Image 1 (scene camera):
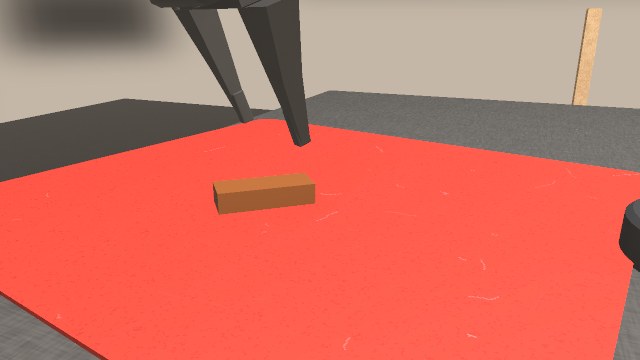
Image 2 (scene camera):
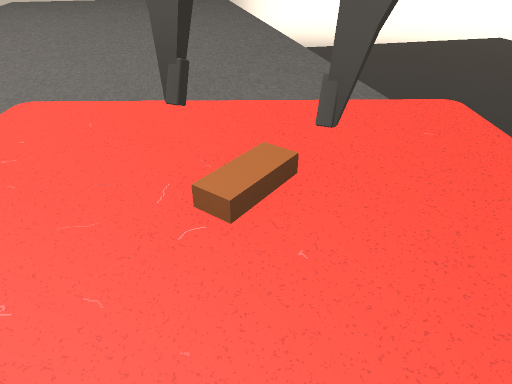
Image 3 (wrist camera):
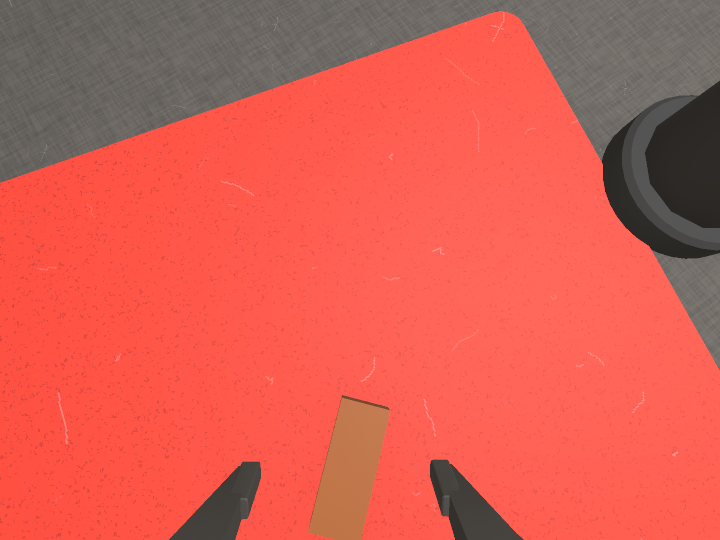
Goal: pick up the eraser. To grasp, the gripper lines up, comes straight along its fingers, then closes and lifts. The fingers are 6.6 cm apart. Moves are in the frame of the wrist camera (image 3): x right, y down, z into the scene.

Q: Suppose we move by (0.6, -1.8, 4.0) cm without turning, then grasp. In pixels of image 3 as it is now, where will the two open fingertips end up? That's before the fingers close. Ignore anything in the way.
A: (293, 392) and (428, 392)

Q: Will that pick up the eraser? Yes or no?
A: No
